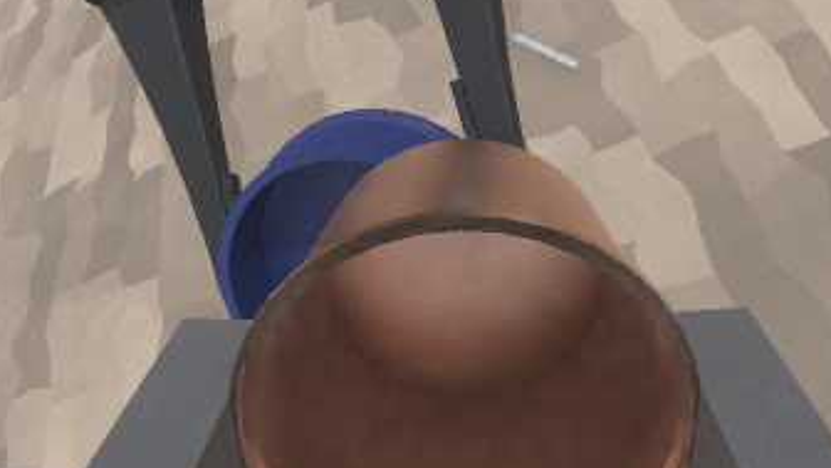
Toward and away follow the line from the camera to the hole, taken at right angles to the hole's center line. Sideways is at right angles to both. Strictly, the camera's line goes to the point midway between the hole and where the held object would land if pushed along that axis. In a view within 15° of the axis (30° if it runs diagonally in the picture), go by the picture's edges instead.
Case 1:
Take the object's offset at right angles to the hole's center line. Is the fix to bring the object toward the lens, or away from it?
Away from the lens, 18.9 mm.
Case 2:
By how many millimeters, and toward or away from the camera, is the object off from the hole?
18.9 mm toward the camera.
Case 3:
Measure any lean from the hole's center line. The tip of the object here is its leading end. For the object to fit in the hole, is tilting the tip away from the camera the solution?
No
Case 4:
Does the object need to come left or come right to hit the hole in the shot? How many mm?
Left, 17.5 mm
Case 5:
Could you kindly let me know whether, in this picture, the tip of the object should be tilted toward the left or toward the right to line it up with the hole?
The tip should be tilted toward the right.
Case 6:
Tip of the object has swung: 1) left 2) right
1
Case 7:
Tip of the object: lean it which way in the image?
Right
